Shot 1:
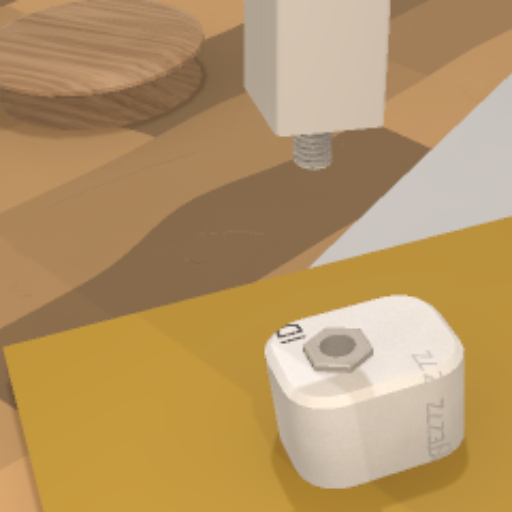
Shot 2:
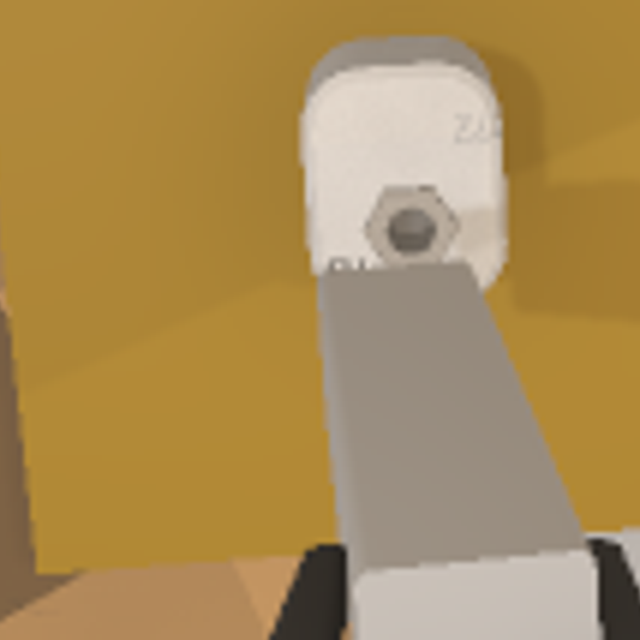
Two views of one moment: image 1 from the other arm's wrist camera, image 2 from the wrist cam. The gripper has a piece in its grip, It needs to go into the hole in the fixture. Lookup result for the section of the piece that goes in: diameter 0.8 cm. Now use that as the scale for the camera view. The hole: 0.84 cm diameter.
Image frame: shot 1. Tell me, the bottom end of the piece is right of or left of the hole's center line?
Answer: Left
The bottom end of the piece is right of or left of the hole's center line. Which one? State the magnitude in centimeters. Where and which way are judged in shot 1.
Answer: Left, 0.08 cm
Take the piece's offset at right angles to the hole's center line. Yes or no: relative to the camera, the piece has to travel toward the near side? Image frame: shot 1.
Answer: Yes
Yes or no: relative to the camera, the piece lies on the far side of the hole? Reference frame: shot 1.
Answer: Yes
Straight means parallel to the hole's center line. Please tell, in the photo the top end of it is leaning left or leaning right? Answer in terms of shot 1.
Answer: right
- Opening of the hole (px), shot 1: (337, 345)
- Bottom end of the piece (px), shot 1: (312, 160)
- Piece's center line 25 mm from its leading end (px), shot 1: (315, 34)
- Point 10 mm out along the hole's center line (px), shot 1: (333, 309)
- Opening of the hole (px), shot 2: (411, 231)
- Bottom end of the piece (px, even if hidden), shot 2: (394, 322)
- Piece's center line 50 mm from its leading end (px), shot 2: (419, 422)
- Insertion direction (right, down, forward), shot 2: [-0.07, -0.21, 0.98]
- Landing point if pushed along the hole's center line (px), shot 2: (391, 231)
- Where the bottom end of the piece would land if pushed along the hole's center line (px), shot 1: (333, 337)
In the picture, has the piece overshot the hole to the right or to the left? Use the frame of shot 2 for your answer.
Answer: It has overshot to the left.
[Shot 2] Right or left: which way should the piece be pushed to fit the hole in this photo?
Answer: It should be pushed to the right.
